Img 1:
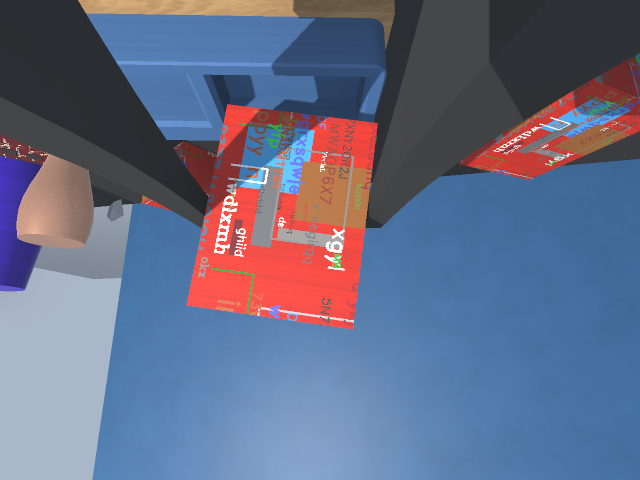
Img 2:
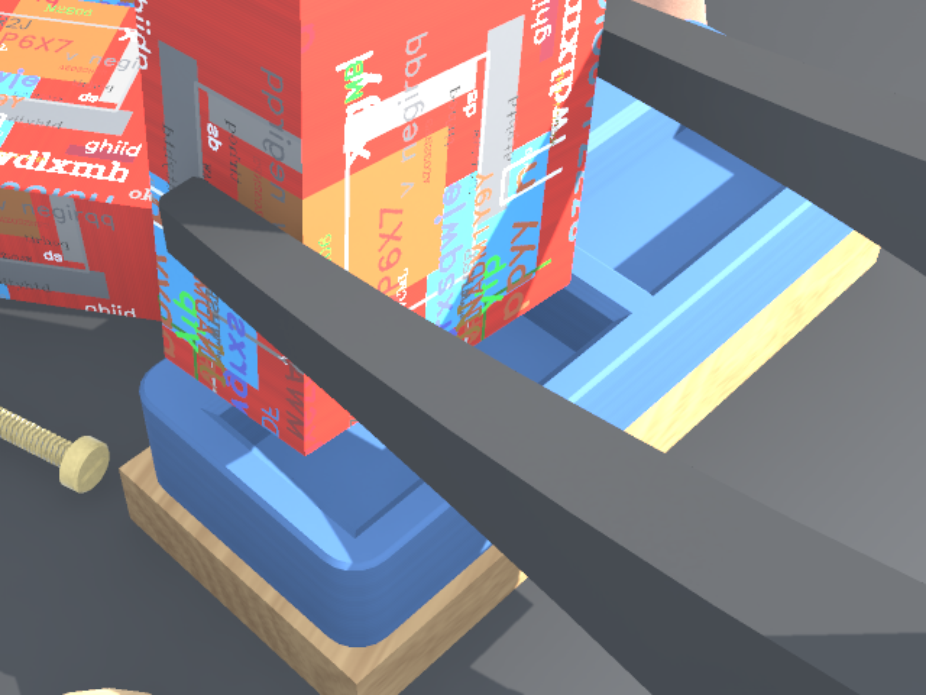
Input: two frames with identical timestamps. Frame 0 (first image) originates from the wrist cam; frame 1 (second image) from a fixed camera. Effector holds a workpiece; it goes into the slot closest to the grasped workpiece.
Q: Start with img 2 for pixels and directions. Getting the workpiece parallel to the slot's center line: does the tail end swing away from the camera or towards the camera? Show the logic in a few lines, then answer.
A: If it were straight, the workpiece would be seen about 43° from end-on
It's seen about 52° from end-on
Its tail end leans 52 - 43 = 9° away from the camera, so its leading end points towards the camera
Answer: Towards
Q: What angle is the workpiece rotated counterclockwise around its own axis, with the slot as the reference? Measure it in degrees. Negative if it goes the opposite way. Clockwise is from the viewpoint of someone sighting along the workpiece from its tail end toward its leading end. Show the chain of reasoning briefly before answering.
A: Across its leading end, its midline runs from (309, 277) to (448, 363)
Matched to the slot, that would run from (310, 276) to (446, 364)
So it's rolled about 1° counterclockwise
Answer: 1
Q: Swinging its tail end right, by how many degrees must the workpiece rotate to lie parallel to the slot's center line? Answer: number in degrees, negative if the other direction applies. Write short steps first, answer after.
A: Leading end at (376, 319)
50 mm back along its center line: (385, 15)
If it were straight, that would be at (371, 48)
The difference has a component of 13.4 px right
At about 7.79 px/mm, that's 13.4 / 7.79 = 1.7 mm
Its tail end leans asin(1.7 / 50) = 2° that way, so its leading end points left
Answer: -2
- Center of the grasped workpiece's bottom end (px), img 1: (304, 131)
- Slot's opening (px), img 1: (290, 104)
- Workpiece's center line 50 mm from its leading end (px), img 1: (285, 249)
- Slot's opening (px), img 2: (422, 358)
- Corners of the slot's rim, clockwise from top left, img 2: (217, 407), (479, 222), (615, 313), (355, 522)
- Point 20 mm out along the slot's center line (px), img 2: (424, 267)
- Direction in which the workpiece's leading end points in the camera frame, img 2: [-0.06, 0.78, 0.62]
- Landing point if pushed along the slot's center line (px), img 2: (377, 360)
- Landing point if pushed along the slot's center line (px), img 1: (304, 112)
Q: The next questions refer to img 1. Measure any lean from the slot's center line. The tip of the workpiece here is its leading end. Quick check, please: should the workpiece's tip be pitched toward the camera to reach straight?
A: No
